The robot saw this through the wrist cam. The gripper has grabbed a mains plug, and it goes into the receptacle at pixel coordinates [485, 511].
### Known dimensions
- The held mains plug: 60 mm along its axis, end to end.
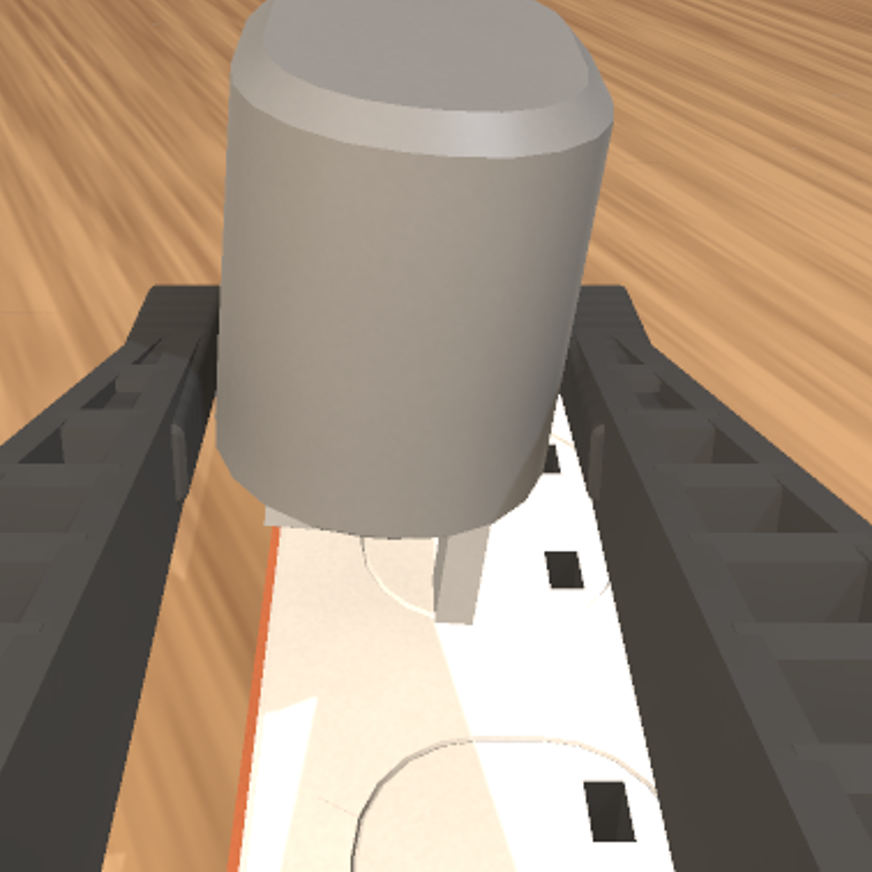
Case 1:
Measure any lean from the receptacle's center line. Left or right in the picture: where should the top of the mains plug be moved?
Left

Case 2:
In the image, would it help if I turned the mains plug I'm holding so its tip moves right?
Yes

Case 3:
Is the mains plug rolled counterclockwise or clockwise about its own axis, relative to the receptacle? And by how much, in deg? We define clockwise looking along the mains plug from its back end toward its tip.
0°

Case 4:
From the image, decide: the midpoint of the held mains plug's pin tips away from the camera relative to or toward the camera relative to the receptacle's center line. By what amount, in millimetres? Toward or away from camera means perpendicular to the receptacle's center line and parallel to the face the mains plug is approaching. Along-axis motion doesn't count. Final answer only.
Toward, 22 mm

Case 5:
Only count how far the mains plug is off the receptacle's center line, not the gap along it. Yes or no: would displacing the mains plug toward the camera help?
No

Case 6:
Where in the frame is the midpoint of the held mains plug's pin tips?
[365, 524]

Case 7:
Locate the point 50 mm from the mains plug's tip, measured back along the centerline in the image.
[412, 128]

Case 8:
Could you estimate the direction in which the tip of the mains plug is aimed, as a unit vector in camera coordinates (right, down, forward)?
[-0.10, 0.90, 0.43]

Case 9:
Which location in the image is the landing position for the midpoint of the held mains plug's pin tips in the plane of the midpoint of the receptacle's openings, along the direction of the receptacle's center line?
[366, 635]
